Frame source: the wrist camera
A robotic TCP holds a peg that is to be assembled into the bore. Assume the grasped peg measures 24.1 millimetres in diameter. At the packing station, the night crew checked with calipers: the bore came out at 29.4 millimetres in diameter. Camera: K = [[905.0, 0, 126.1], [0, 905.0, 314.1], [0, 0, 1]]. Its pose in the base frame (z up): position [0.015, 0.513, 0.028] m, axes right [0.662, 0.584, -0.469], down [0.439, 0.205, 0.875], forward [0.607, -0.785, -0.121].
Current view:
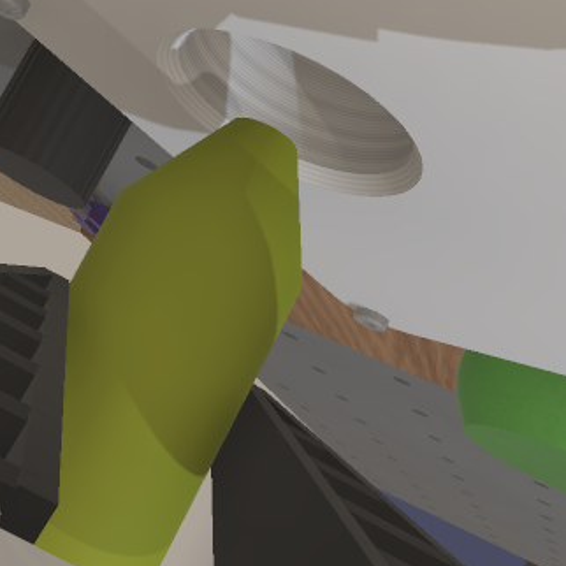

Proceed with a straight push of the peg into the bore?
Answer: Not yet. Shift the peg 0.004 m to the near side. Then slide it straight in.
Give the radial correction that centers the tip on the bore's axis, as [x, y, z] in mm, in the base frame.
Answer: [-1.8, 3.8, 0.0]
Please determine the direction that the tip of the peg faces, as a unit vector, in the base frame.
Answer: [0.00, 0.00, -1.00]
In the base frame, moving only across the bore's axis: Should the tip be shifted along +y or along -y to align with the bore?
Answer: +y
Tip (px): [264, 138]
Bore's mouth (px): [283, 120]
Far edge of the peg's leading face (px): [258, 149]
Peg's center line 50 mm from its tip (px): [64, 515]
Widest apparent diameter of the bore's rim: 257 px
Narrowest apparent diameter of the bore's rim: 101 px
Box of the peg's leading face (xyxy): [231, 117, 297, 157]
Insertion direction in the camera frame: [0.47, -0.88, 0.12]
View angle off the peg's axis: 69 deg
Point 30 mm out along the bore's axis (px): [162, 349]
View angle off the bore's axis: 68 deg
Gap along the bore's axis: 0.001 m
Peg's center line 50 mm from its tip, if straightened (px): [64, 515]
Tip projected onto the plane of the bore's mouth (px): [269, 128]
